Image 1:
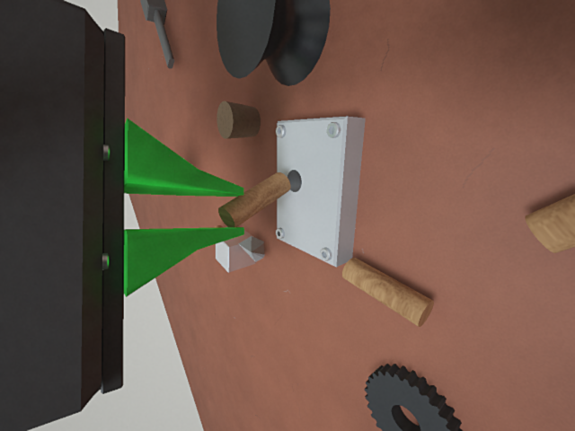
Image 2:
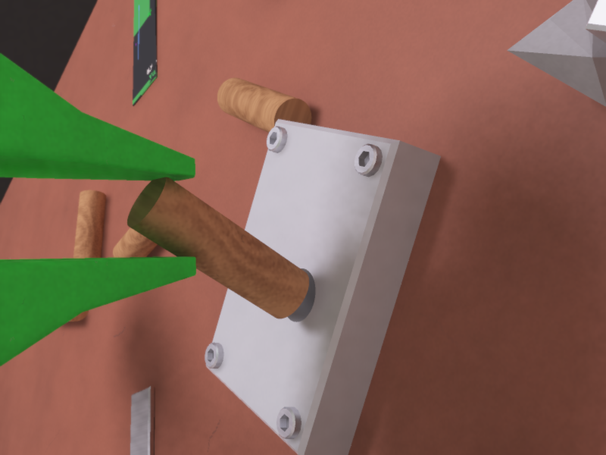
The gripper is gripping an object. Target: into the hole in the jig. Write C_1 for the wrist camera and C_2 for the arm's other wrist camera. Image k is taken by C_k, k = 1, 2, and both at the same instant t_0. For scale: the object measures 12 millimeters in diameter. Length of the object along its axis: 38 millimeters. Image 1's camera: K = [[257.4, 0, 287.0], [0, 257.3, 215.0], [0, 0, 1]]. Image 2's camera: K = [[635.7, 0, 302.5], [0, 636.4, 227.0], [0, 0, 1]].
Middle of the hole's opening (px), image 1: (294, 181)
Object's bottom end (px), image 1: (282, 182)
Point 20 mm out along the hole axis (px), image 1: (263, 184)
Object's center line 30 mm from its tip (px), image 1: (240, 209)
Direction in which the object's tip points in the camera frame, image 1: [0.66, -0.51, 0.56]
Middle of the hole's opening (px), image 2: (298, 295)
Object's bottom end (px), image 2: (289, 294)
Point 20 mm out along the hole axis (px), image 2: (223, 283)
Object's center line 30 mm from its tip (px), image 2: (180, 222)
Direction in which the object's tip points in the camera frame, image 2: [0.70, 0.52, 0.49]
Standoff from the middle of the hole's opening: 5.3 mm
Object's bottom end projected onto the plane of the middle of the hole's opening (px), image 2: (308, 297)
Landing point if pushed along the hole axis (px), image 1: (289, 181)
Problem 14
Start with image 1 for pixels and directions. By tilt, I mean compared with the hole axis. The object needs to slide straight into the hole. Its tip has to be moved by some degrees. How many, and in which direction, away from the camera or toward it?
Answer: 2 degrees, toward the camera.
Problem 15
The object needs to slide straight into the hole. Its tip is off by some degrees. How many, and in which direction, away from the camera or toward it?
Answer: 2 degrees, away from the camera.
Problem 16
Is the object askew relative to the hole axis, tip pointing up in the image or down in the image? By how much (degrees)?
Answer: Up, 20 degrees
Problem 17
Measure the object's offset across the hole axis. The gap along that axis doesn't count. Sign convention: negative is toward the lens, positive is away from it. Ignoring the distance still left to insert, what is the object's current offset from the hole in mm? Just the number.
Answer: 3.8
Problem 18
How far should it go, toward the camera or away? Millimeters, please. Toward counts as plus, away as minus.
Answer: +3.8 mm
